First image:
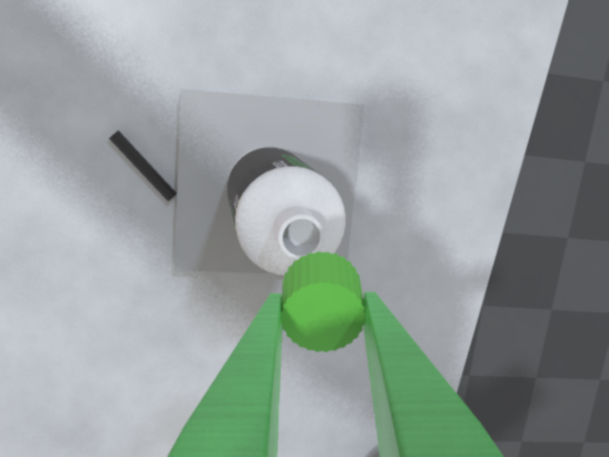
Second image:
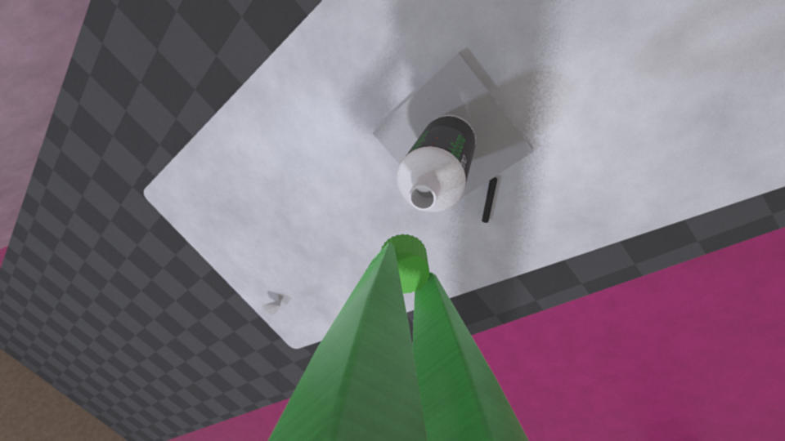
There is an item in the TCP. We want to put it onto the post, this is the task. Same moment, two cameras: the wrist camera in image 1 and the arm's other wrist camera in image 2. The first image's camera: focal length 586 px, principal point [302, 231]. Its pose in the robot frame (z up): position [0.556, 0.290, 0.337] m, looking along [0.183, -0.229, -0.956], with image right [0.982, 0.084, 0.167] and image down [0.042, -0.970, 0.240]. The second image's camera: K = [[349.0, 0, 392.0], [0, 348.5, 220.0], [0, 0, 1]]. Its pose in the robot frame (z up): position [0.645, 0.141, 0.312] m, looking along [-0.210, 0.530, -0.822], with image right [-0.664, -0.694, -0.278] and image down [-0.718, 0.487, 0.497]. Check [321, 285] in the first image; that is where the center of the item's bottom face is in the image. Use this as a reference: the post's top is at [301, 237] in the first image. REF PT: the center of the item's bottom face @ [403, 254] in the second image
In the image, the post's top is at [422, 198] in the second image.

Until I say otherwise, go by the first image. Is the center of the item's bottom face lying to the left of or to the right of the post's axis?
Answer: Left

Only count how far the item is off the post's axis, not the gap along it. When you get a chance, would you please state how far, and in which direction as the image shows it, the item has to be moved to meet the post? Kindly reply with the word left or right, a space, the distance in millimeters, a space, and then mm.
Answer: right 4 mm

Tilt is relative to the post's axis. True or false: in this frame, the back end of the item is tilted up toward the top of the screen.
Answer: False
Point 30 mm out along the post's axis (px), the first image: [316, 259]
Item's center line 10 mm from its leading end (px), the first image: [322, 305]
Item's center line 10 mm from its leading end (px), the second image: [403, 265]
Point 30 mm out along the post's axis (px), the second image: [410, 222]
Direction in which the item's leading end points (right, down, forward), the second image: [0.00, -0.46, 0.89]
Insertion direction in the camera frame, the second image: [0.28, -0.50, 0.82]
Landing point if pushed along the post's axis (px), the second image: [426, 202]
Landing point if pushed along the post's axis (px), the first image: [292, 237]

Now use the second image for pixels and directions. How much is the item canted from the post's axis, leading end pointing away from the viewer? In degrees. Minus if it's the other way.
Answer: +9

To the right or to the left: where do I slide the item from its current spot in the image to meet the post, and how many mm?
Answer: To the left, 3 mm

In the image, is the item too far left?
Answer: No

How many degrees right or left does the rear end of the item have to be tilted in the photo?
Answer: 14° left.
